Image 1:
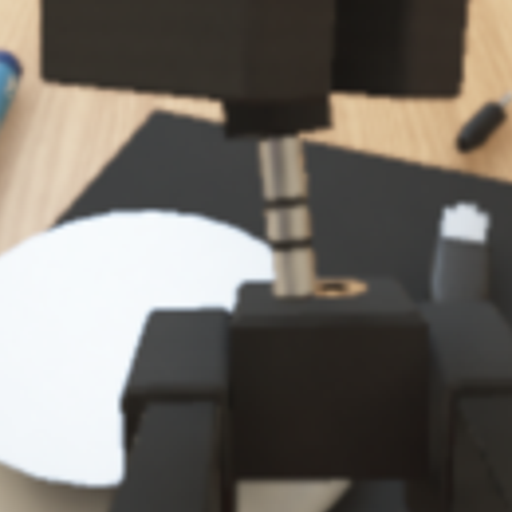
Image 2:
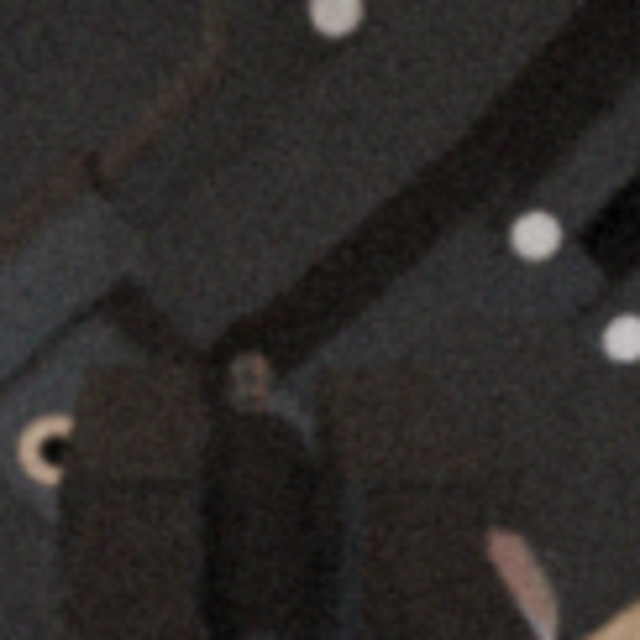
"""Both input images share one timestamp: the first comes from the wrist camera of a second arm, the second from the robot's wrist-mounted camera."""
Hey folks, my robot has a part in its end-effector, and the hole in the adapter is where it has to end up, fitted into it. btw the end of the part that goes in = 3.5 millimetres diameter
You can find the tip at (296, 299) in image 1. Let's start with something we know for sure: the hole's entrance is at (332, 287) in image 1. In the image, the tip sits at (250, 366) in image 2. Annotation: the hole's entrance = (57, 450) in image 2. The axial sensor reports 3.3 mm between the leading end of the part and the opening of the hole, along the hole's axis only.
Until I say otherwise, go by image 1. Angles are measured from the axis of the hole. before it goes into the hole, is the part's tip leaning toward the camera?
yes

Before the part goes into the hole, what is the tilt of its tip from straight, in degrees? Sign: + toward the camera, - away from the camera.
+5.1°

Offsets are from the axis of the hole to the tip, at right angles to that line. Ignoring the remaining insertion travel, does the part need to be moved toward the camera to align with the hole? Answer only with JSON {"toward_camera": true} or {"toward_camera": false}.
{"toward_camera": false}

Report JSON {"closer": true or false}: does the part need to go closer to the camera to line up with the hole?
{"closer": false}

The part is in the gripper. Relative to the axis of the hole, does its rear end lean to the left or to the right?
left

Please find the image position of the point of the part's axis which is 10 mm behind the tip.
(284, 181)

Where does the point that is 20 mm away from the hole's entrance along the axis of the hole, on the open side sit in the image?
(330, 100)

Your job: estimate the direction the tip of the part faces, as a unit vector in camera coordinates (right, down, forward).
[0.10, 0.99, 0.01]

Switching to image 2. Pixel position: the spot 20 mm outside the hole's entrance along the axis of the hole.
(33, 565)

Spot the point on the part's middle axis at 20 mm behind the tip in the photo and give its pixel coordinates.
(257, 499)

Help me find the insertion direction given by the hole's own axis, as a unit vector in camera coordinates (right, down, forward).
[0.01, -0.29, 0.96]

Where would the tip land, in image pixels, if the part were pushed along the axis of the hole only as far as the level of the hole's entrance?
(248, 352)

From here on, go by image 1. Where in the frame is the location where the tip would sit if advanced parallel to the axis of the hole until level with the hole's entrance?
(296, 337)
